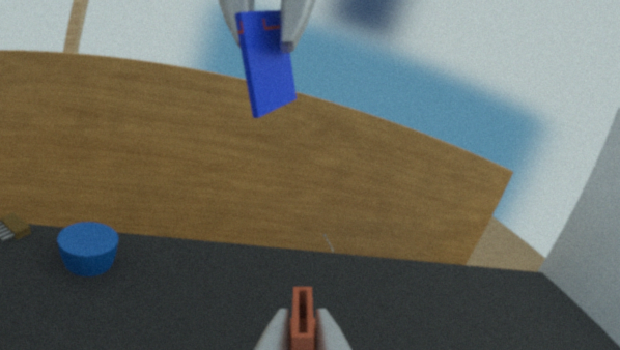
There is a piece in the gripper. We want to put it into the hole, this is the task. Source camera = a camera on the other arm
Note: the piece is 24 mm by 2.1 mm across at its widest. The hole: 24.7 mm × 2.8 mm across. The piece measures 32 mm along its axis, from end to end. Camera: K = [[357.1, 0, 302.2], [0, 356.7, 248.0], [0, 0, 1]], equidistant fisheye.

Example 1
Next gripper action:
Tilt the piece's tail end 8° right and 9° away from the camera, pivoting on its leading end. Turn it 28° counterclockwise, as seen from its tail end. Shift the piece 7.6 mm right and 20.8 mm towards the camera. Then guide it straight in.
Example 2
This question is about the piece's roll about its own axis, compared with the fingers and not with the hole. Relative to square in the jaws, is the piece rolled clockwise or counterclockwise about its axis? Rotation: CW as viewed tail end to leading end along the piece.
Clockwise
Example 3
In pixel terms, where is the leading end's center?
[276, 107]
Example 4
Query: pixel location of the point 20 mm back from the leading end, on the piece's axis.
[266, 47]
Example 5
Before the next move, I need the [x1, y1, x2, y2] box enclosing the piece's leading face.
[253, 99, 296, 118]
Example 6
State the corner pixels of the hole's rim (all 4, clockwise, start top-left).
[298, 289], [306, 289], [307, 332], [298, 332]
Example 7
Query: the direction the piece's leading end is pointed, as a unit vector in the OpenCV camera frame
[0.13, 0.81, 0.57]
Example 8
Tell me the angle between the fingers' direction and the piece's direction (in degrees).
18
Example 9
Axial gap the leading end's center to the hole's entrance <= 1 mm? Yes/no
No
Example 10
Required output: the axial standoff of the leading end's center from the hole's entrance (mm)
62.6
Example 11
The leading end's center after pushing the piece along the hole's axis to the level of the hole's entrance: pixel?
[280, 278]
